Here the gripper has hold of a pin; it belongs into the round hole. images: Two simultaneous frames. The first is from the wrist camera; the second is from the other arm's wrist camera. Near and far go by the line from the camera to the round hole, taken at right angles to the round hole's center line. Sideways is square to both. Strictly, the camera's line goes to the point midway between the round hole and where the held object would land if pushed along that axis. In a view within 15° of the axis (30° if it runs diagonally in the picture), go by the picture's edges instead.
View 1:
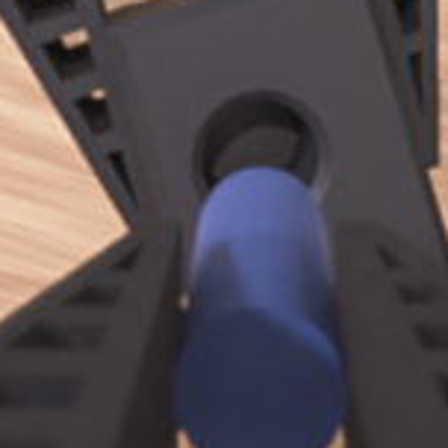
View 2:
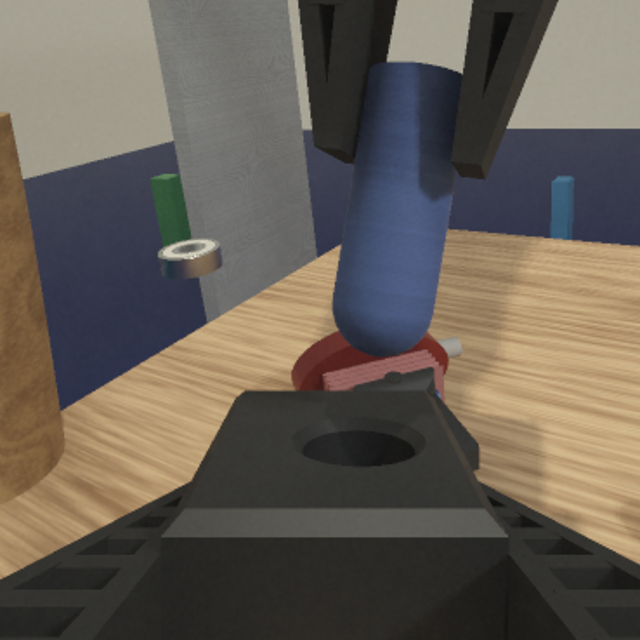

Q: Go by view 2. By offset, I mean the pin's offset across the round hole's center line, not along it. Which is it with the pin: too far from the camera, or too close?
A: Too far from the camera, 2 mm.

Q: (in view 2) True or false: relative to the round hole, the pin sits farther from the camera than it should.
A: True

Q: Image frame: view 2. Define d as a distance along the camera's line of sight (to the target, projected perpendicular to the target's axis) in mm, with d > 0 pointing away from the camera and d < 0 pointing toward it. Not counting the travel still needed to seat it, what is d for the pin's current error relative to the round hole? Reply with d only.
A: 2

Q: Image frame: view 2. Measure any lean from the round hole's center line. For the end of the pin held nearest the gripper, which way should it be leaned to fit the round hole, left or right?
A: left

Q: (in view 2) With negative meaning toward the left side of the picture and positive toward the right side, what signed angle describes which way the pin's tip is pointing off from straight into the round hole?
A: -9°

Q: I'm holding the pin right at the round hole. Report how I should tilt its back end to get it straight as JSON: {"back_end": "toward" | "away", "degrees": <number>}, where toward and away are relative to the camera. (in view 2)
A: {"back_end": "toward", "degrees": 2}

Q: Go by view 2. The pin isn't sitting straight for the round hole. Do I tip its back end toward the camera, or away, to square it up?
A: Toward

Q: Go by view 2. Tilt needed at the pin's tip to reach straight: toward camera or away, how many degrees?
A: Away, 2°

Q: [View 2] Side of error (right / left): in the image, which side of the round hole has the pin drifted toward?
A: Right

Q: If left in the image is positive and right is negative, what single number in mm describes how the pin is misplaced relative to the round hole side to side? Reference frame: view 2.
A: -2 mm
